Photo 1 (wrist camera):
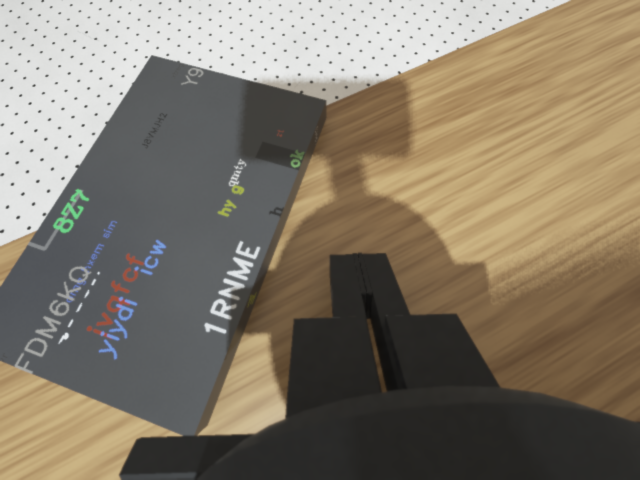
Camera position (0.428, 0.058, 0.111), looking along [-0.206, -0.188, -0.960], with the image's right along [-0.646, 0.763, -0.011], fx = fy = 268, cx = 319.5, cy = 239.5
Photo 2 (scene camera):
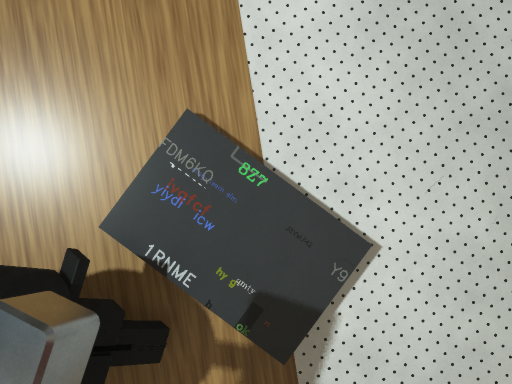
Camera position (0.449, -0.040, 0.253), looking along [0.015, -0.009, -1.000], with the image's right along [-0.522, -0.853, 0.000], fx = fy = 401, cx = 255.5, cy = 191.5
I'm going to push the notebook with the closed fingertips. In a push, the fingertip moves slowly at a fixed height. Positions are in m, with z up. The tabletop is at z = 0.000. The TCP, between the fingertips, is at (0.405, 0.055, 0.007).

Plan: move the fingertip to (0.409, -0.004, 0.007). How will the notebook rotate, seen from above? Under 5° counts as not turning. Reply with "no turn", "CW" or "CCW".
CCW

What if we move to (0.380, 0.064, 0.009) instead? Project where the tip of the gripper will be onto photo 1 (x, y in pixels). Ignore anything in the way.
(413, 231)

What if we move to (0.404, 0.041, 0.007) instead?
(330, 240)
